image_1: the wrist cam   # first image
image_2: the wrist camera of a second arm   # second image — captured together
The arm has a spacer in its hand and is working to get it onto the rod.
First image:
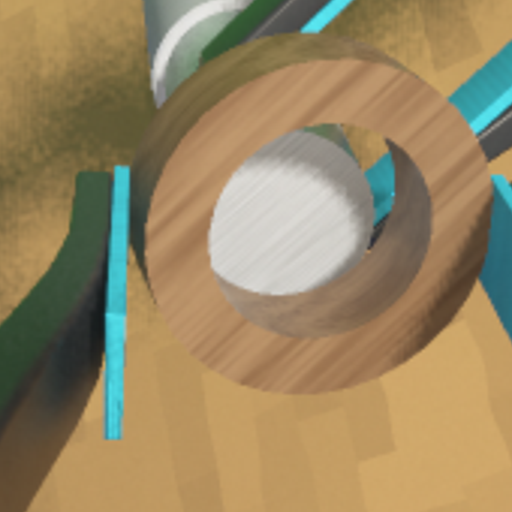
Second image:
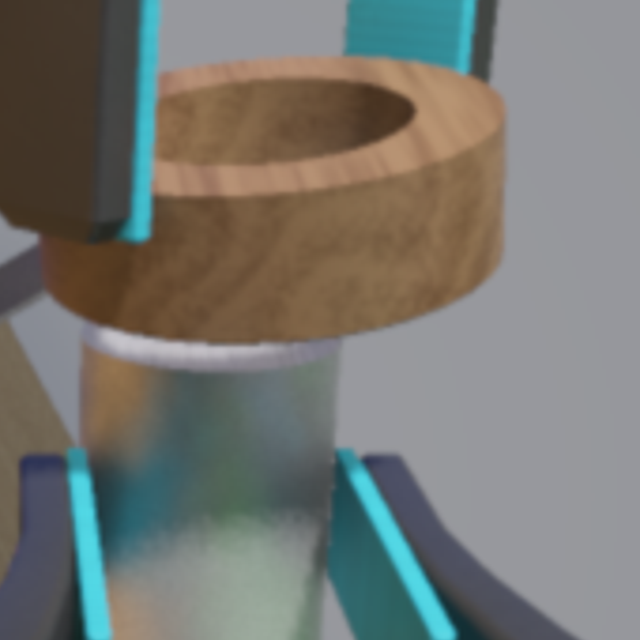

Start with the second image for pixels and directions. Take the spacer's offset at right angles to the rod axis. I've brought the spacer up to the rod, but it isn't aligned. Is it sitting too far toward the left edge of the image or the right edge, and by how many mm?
The right edge, 4.4 mm

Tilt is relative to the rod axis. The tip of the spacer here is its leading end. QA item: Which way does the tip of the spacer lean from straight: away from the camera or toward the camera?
The tip leans 7° away from the camera.

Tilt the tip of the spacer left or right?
Left

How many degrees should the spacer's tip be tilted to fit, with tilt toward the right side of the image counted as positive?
-5°

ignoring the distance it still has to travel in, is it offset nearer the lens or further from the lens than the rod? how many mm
nearer the lens, 3.6 mm

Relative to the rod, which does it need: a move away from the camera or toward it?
away
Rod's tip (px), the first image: (279, 219)
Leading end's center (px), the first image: (291, 195)
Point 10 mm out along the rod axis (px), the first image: (289, 253)
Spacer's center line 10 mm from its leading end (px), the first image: (317, 228)
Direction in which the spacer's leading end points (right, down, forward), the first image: [-0.15, -0.35, 0.92]
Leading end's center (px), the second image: (268, 257)
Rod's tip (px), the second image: (210, 334)
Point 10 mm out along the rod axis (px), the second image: (215, 216)
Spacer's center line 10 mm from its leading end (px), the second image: (263, 136)
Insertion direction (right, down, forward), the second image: [0.00, 0.94, 0.35]
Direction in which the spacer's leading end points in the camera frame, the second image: [0.11, 0.89, 0.45]
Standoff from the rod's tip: 7.5 mm
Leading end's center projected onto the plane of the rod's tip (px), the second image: (263, 348)
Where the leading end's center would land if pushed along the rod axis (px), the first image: (283, 172)

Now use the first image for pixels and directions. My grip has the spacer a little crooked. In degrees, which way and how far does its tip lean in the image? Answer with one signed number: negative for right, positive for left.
9°

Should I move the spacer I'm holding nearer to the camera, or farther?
I should move it farther.
